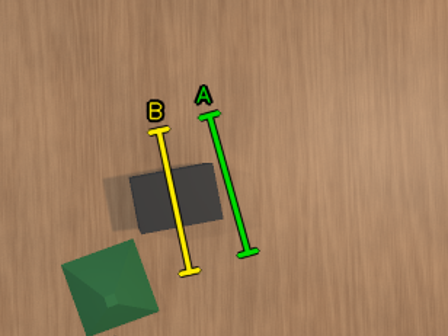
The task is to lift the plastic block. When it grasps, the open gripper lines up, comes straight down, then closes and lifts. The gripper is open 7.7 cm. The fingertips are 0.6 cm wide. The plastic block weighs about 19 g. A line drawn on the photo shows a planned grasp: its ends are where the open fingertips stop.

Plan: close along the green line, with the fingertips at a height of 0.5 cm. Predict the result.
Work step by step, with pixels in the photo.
Open fingertips: [209, 115] and [248, 253]
Way in: clear.
Between the pads: nothing. They close 0.5 cm to the side of it.
Answer: The fingers miss it, and close on air.
